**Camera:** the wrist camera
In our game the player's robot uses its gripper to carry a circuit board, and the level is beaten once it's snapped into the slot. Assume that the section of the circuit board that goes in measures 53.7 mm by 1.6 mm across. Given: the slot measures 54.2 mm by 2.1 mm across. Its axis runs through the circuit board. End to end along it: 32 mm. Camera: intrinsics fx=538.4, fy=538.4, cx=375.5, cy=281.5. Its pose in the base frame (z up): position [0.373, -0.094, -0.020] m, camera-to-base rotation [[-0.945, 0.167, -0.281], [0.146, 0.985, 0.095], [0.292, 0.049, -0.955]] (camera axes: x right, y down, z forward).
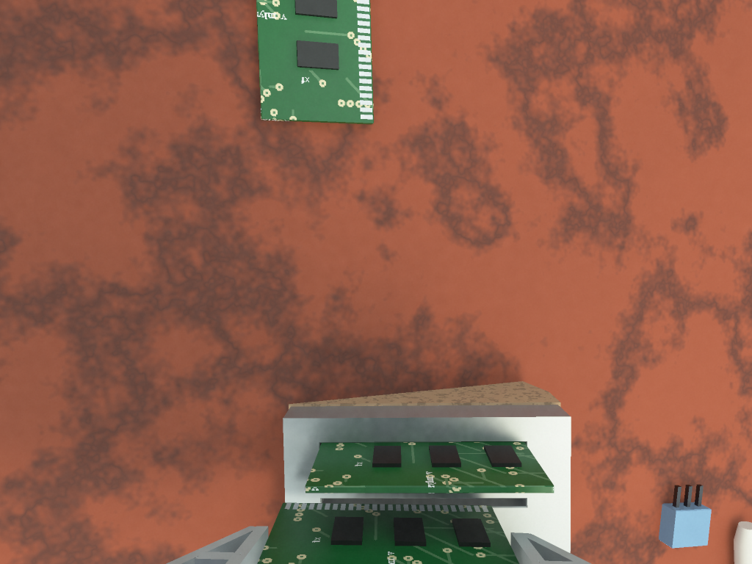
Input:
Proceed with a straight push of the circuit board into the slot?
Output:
No. Tilt the circuit board's back end 2° further from the camera, pivoting on its leading end. Move the circuit board 9.5 mm to the right and 1.2 mm further from the camera. Then guide it straight in.
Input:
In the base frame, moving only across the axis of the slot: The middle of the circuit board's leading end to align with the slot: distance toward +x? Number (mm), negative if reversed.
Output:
-8.8
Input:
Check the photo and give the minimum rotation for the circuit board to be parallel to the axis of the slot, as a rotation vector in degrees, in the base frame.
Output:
[-2, 2, 1]
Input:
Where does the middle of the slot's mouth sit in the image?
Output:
(423, 502)
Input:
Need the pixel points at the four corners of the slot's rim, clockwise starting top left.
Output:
(322, 499), (525, 498), (525, 506), (322, 506)
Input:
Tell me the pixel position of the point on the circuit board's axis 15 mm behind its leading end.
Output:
(387, 534)
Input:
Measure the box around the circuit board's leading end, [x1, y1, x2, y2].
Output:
[285, 502, 488, 511]
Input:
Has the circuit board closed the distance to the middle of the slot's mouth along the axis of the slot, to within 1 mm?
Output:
no
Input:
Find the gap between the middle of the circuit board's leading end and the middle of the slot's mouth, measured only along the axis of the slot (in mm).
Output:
4.1
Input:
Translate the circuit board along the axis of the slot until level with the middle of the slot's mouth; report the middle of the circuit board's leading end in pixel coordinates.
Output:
(387, 499)
